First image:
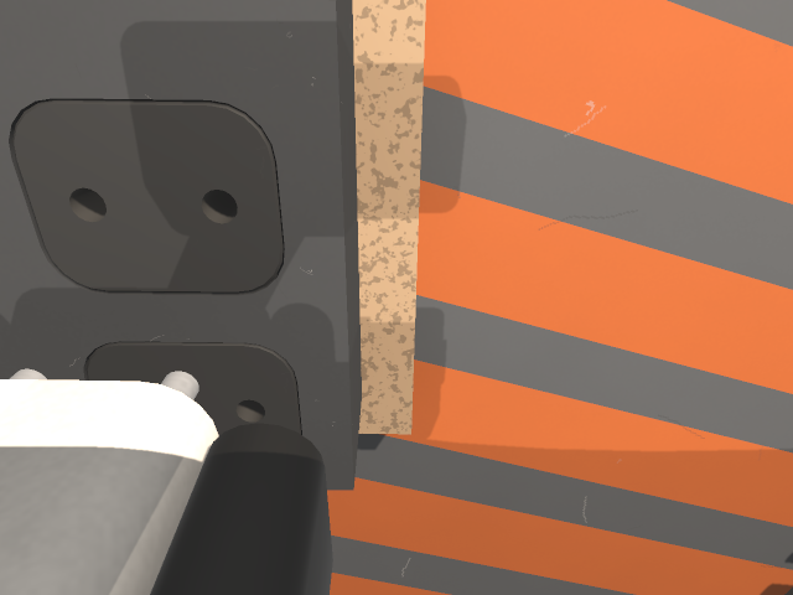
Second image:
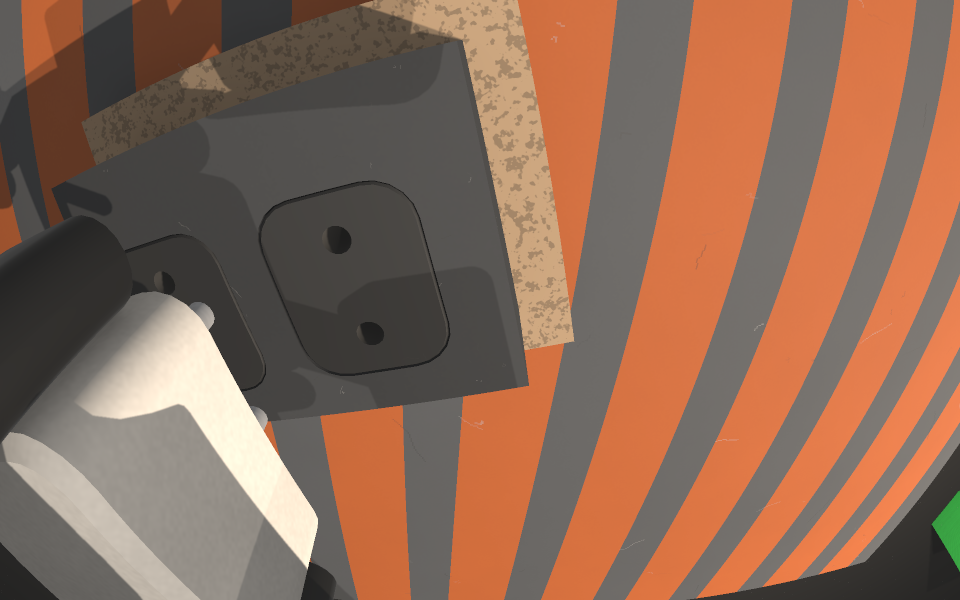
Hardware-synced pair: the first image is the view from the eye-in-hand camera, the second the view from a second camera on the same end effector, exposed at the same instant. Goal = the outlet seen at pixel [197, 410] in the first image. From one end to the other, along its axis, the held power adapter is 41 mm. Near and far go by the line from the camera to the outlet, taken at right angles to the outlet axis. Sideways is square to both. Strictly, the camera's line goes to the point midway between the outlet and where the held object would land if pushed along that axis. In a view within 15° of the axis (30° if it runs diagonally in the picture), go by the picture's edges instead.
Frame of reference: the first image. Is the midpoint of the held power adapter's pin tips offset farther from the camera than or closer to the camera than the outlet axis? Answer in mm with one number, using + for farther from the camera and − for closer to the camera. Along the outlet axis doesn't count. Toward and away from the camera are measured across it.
-18.2
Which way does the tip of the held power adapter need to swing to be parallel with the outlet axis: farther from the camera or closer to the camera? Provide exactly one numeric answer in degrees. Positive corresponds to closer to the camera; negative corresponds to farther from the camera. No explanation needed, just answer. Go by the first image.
+1
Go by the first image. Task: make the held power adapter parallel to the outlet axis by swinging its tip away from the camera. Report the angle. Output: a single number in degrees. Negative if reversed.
-1
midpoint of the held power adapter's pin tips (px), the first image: (108, 381)
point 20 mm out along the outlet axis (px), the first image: (154, 501)
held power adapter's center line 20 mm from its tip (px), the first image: (4, 508)
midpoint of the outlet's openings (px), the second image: (184, 323)
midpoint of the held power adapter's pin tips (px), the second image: (229, 366)
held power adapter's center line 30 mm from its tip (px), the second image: (142, 520)
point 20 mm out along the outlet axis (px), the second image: (135, 385)
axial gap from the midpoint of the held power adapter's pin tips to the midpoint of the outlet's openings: 20.4 mm
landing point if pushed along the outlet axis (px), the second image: (272, 299)
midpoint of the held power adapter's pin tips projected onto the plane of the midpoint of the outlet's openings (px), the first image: (167, 302)
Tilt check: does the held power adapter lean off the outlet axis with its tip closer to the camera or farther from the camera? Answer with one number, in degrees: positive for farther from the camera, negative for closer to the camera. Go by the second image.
+2
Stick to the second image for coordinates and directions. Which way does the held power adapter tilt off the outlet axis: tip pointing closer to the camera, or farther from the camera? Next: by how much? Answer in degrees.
farther, 2°
